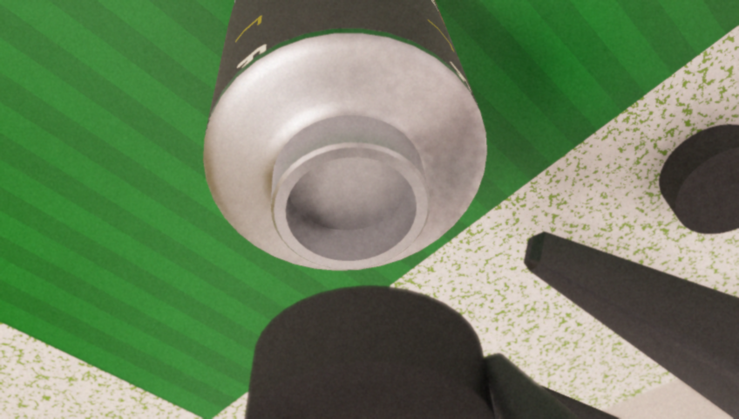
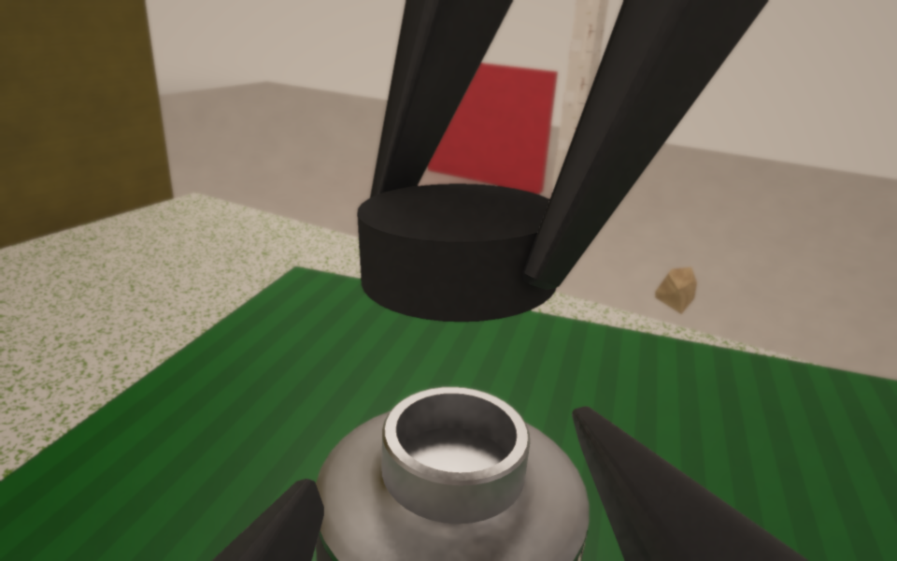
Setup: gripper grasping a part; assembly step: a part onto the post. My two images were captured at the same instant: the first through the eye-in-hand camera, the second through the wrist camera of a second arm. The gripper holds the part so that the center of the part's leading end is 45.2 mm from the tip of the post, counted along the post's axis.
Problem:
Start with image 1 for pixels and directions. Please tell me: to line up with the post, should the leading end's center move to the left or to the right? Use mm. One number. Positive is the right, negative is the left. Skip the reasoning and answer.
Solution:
-1

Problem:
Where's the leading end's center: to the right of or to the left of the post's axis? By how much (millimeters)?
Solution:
right, 1 mm

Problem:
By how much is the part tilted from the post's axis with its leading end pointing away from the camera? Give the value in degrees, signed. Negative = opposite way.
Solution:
-1

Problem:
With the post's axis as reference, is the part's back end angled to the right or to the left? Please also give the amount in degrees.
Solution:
left, 4°

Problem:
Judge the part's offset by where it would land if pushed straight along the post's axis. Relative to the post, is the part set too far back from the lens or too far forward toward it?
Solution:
Too far back from the lens, 3 mm.

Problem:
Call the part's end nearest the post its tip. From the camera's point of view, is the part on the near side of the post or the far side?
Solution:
The far side.
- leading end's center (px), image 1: (368, 364)
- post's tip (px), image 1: (351, 212)
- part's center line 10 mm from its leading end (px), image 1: (369, 408)
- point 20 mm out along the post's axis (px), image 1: (356, 267)
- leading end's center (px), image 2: (459, 278)
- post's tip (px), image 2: (456, 429)
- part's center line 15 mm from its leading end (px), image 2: (459, 216)
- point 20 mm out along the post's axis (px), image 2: (461, 365)
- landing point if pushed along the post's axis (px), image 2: (448, 433)
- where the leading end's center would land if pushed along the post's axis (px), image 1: (354, 220)
